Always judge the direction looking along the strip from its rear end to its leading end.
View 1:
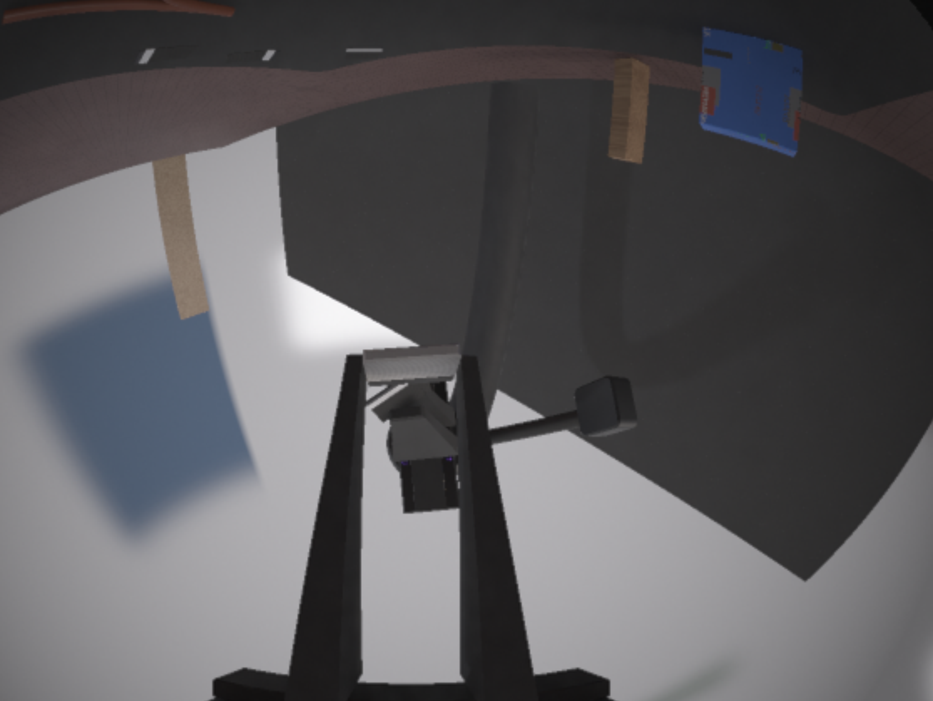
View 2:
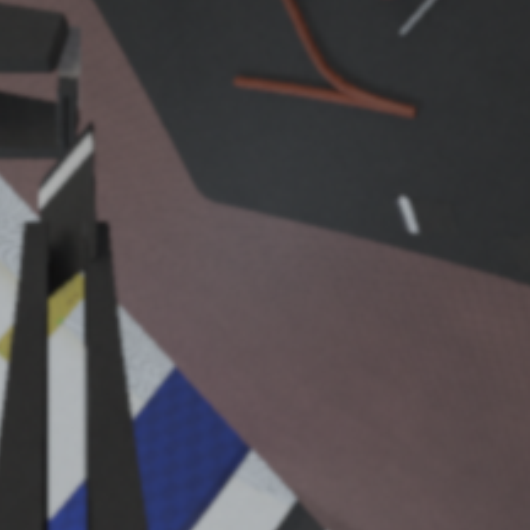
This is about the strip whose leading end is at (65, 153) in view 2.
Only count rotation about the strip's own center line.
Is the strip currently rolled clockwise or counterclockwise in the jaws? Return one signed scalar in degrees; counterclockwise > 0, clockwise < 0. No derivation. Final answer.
-29
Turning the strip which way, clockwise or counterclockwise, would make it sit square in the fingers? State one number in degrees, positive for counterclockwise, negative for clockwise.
29
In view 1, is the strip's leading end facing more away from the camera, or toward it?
toward
